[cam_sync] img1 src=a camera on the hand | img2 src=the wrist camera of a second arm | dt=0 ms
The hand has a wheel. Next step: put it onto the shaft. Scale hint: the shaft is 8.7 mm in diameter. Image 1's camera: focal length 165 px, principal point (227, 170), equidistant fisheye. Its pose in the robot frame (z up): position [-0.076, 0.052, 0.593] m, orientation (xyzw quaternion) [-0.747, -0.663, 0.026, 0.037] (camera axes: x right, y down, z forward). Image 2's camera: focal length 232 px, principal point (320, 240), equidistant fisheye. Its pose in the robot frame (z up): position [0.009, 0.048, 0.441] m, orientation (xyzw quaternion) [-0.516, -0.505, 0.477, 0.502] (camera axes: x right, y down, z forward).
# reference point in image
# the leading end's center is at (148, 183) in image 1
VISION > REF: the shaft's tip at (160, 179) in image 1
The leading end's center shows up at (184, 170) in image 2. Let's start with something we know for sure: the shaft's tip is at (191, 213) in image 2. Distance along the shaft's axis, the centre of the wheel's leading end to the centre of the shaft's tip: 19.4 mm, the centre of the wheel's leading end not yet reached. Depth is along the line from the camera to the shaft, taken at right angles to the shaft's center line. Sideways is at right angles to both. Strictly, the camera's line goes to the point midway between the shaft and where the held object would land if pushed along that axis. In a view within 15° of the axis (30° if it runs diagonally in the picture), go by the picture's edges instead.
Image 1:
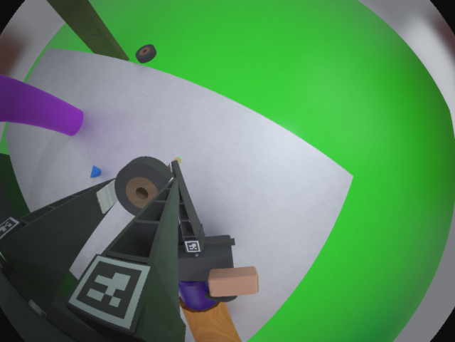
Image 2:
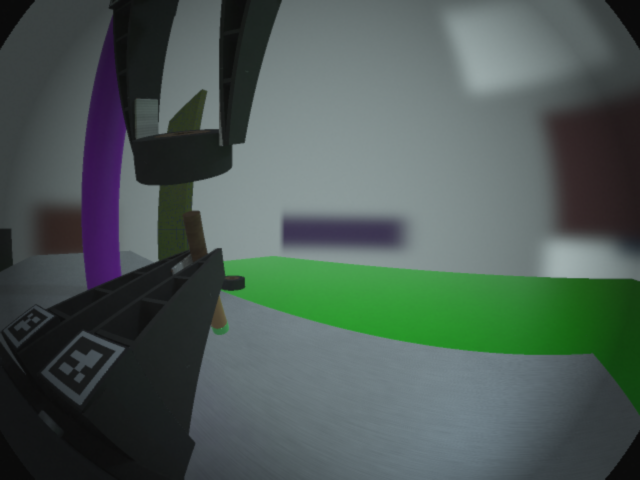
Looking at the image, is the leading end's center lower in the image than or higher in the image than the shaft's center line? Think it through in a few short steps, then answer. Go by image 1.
Leading end at (148, 183), shaft at (160, 179)
Gap along the axis ≈ 19.4 mm
Pushed straight on, it lands at (156, 175)
Its miss has a component of 4.3 px toward the top of the picture
Scale that way ≈ 1.02 px/mm
Offset = 4.3 / 1.02 = 4.2 mm
Answer: Higher
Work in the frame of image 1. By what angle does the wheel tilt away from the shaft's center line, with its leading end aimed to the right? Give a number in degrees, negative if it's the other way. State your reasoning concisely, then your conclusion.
Leading end at (148, 183)
10 mm back along its center line: (144, 188)
If it were straight, that would be at (143, 188)
The difference has a component of 1.0 px to the right
At about 1.12 px/mm, that's 1.0 / 1.12 = 0.9 mm
Its back end leans asin(0.9 / 10) = 5° that way, so its leading end points to the left
Answer: -5
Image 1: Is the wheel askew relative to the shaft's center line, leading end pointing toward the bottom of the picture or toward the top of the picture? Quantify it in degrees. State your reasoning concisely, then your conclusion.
Leading end at (148, 183)
10 mm back along its center line: (144, 188)
If it were straight, that would be at (143, 188)
The difference has a component of 0.7 px toward the bottom of the picture
At about 1.21 px/mm, that's 0.7 / 1.21 = 0.6 mm
Its back end leans asin(0.6 / 10) = 3° that way, so its leading end points toward the top of the picture
Answer: Up, 3 degrees
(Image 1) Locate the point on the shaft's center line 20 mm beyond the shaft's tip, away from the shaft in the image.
(153, 188)
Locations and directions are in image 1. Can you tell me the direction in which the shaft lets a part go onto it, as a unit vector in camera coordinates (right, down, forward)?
[-0.06, -0.31, 0.95]
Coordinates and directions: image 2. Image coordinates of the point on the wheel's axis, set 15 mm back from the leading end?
(182, 138)
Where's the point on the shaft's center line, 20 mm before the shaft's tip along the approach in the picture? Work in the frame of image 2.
(185, 170)
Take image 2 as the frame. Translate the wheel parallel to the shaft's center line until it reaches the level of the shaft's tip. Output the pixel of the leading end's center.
(189, 210)
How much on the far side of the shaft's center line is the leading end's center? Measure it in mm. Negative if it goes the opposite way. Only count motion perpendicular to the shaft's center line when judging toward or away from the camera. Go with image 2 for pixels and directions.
5.8
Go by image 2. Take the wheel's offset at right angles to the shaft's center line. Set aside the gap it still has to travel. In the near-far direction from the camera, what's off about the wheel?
It's too far from the camera.
